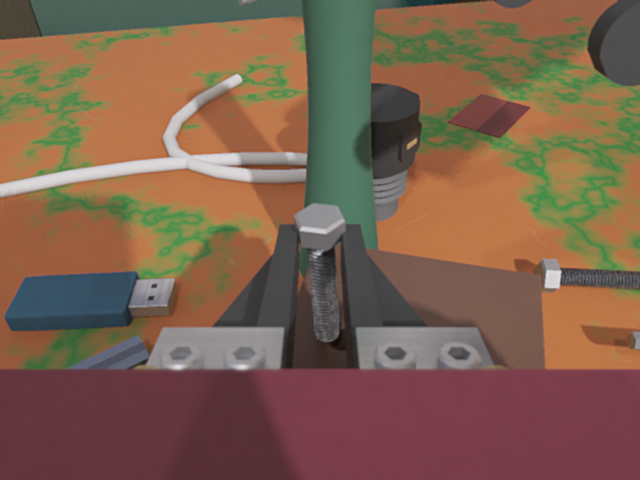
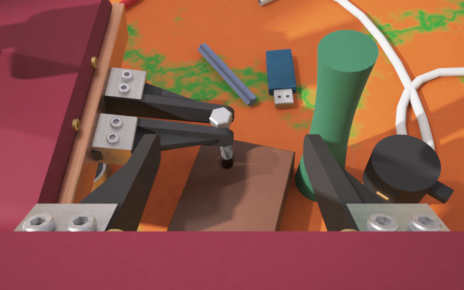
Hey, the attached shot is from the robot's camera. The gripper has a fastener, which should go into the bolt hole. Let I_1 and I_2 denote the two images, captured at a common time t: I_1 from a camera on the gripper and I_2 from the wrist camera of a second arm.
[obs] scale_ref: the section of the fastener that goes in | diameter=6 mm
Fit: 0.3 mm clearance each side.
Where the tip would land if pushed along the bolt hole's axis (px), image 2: (227, 156)
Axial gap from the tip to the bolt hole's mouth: 0.9 mm
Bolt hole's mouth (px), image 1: (342, 336)
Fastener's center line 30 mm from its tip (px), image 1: (320, 234)
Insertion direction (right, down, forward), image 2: [0.10, 0.53, 0.84]
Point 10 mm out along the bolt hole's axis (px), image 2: (224, 152)
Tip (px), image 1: (327, 333)
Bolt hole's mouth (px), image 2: (226, 162)
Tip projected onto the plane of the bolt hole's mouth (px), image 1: (327, 335)
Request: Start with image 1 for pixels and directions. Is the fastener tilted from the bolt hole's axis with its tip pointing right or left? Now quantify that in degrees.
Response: Right, 1.8 degrees
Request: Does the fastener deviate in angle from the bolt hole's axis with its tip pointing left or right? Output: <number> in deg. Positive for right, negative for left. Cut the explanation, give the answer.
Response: 1.8
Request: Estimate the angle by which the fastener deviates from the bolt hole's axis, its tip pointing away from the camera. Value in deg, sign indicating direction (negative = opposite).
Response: -1.2
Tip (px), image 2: (227, 155)
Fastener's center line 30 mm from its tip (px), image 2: (221, 121)
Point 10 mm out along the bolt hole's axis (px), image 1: (342, 307)
